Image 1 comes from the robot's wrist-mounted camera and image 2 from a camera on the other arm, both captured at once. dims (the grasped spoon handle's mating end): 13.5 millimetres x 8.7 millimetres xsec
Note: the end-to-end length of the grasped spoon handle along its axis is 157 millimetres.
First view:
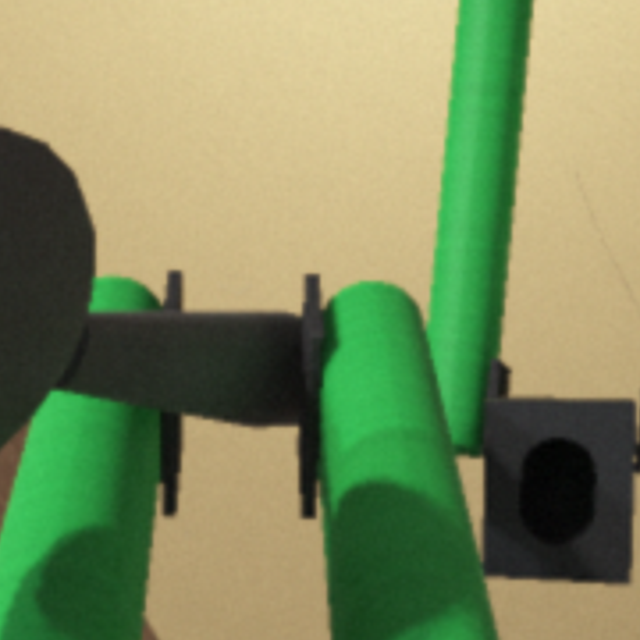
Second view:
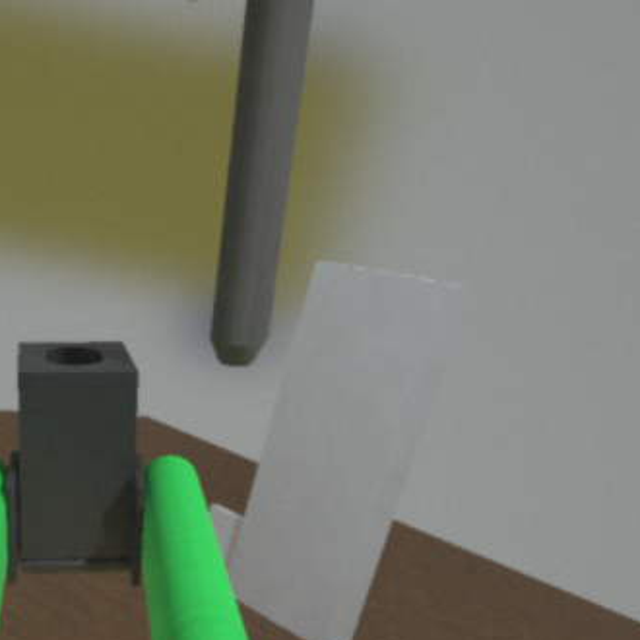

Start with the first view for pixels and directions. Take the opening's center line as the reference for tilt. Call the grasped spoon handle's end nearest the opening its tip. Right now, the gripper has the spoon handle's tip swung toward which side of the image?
Right
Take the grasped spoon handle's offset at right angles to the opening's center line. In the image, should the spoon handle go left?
No
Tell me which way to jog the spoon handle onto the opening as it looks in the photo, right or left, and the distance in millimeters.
Right, 26.7 millimeters
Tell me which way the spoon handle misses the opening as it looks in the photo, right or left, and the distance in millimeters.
Left, 26.7 millimeters
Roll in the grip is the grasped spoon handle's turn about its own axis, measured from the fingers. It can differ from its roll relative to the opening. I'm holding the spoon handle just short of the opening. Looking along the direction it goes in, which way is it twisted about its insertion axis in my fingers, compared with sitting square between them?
Clockwise
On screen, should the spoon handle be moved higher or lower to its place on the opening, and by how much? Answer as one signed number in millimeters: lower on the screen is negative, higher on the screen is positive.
-16.2 mm
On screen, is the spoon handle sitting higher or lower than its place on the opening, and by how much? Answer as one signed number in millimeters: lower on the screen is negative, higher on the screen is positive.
+16.2 mm
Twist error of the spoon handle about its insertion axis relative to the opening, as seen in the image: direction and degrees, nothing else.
clockwise 27°
